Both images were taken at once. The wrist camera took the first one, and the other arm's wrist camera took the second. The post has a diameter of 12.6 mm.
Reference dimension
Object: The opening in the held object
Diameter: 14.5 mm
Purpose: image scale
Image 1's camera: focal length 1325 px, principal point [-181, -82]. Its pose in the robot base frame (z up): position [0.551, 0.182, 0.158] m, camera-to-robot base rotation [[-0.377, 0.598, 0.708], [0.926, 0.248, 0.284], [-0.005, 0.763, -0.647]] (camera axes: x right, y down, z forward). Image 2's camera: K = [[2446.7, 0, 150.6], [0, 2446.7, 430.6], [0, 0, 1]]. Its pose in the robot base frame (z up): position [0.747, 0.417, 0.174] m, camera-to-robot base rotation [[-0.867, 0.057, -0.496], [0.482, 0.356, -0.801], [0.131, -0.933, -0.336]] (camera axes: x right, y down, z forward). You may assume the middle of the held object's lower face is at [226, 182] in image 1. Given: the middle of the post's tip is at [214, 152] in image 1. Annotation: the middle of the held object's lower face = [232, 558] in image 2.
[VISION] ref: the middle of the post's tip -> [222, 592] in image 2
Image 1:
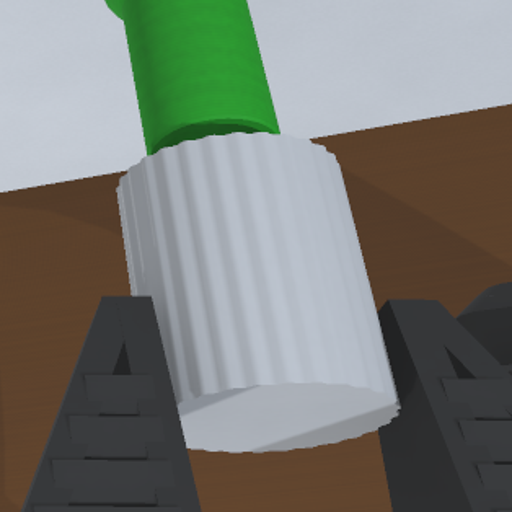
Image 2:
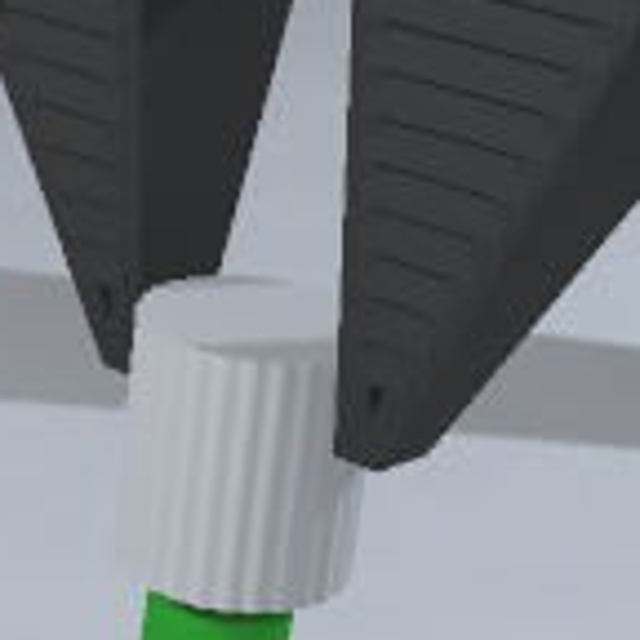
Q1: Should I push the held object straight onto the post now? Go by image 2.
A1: No. Swing the held object's tail end 3° away from the camera, pivoting on its leading end. Then slide it straight on.

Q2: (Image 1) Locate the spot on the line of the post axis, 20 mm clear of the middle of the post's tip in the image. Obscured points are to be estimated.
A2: [258, 356]

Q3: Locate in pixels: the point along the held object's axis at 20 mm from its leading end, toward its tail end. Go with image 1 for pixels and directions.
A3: [268, 399]

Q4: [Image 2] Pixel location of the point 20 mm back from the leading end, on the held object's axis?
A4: [258, 337]

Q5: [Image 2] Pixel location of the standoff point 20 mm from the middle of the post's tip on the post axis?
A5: [256, 370]

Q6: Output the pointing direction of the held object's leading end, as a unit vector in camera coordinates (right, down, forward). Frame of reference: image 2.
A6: [-0.09, 0.92, 0.39]

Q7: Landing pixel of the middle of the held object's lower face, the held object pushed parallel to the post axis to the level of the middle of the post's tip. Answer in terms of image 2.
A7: [227, 593]

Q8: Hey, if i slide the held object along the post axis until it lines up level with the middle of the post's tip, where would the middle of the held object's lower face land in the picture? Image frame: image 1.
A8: [219, 151]

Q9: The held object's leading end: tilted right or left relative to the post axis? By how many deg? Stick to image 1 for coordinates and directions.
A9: right, 1°

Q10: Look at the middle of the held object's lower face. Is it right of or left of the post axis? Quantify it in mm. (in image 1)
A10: right, 0.5 mm

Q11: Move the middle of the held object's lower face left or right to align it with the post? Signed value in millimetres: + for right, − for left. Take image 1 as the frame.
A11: -0.5
